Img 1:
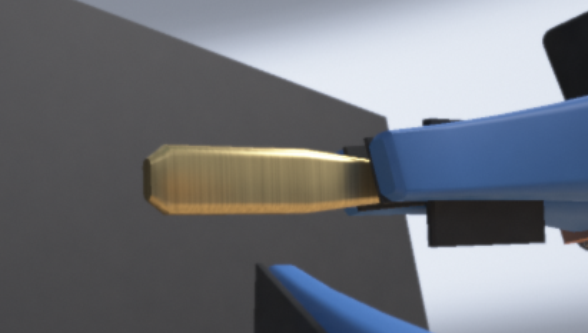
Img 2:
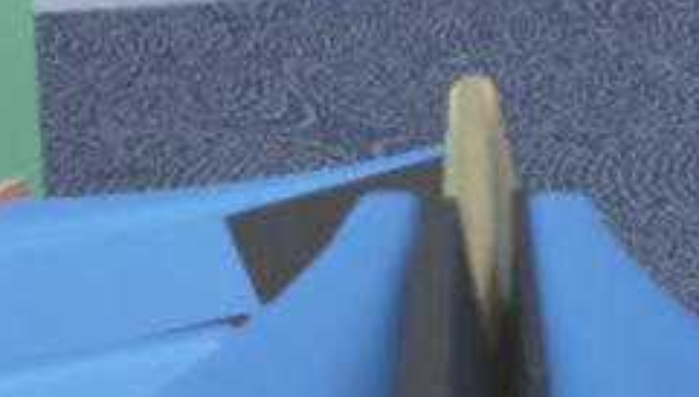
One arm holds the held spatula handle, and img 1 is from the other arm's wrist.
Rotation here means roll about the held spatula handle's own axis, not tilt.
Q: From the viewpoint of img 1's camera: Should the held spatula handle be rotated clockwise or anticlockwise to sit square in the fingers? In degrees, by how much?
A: 12° anticlockwise

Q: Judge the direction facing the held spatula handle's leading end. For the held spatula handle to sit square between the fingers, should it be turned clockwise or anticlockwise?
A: anticlockwise

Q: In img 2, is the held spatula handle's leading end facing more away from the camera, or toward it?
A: away

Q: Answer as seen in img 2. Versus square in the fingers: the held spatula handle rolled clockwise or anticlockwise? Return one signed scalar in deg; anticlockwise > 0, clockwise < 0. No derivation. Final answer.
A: 12
